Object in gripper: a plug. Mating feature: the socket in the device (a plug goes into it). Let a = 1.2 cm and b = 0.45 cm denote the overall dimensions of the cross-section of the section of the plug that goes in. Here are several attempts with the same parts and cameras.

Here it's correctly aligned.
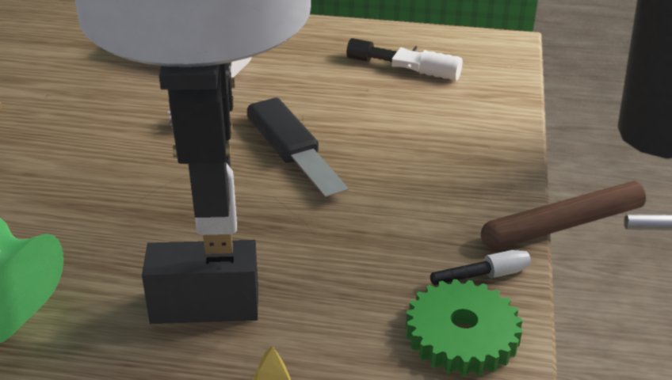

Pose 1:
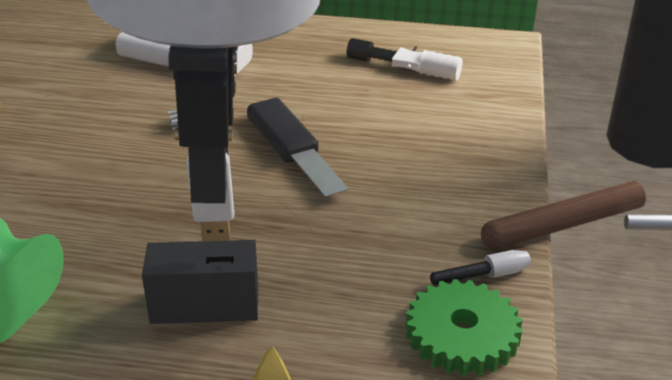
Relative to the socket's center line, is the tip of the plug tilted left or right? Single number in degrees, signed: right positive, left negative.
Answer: 0.6

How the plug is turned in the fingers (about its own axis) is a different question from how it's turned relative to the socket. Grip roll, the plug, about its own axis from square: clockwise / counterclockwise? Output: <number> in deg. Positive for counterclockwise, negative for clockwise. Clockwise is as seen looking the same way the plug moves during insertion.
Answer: 0.0

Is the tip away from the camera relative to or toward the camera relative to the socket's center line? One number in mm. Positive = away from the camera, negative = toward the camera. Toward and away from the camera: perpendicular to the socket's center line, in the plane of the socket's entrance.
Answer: 1.6

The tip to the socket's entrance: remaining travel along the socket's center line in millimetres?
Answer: 11.5 mm

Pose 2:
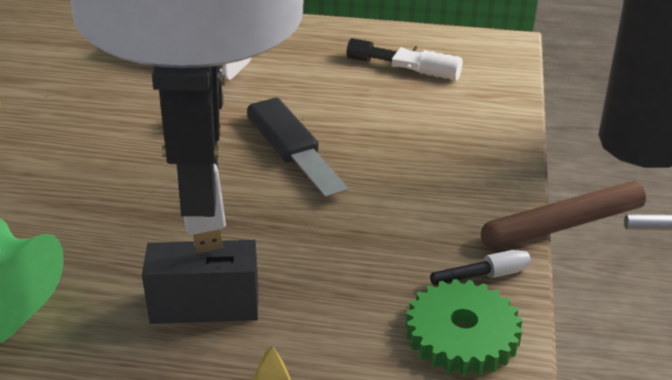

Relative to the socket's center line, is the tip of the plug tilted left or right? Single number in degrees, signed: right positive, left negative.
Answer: 2.5

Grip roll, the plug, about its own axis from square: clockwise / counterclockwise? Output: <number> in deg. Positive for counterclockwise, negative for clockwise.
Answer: 12.0

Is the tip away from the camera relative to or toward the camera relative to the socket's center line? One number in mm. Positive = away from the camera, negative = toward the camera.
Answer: 4.6

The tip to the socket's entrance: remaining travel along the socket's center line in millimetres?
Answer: 3.6 mm

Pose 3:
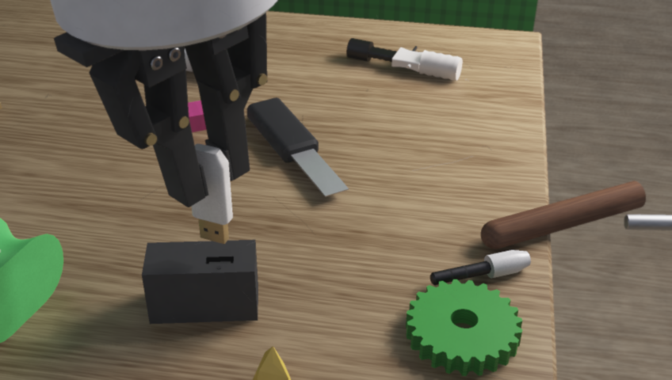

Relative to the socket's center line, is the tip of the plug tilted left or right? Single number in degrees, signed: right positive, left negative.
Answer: 0.0

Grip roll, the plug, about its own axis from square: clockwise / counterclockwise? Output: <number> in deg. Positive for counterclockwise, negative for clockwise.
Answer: 23.8

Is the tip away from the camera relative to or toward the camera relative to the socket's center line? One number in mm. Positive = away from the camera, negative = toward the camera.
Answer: 1.6

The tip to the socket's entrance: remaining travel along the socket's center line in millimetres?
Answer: 11.5 mm

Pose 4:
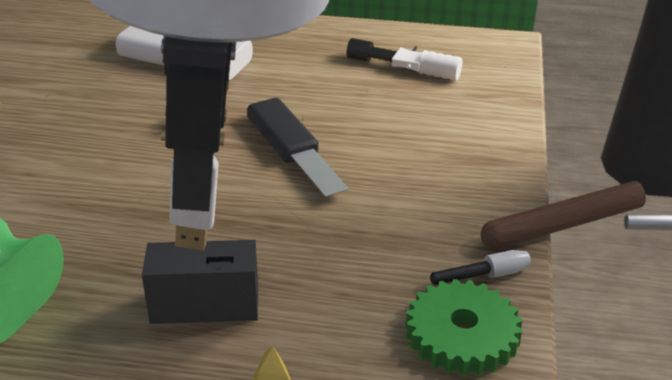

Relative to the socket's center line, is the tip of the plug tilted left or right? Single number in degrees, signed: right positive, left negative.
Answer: -7.4

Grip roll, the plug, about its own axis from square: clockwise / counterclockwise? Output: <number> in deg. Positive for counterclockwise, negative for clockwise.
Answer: -8.3

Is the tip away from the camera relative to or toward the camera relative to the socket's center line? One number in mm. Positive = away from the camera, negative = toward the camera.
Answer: -20.2

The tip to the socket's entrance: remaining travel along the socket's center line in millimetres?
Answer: 27.2 mm

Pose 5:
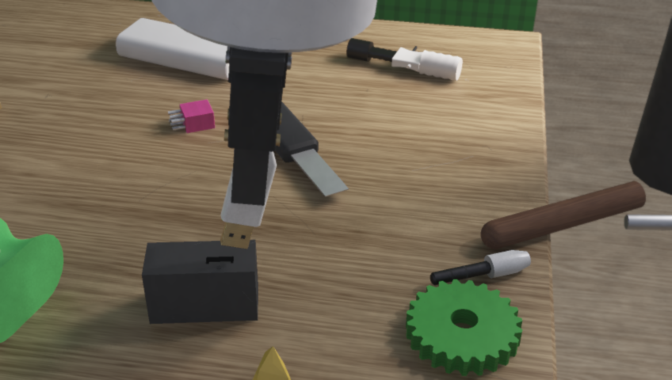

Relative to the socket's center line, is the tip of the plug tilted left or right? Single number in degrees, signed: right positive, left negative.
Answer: -17.4

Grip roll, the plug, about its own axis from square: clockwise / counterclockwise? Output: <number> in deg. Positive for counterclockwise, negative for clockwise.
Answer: 7.1

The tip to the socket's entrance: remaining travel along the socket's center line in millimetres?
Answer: 8.8 mm
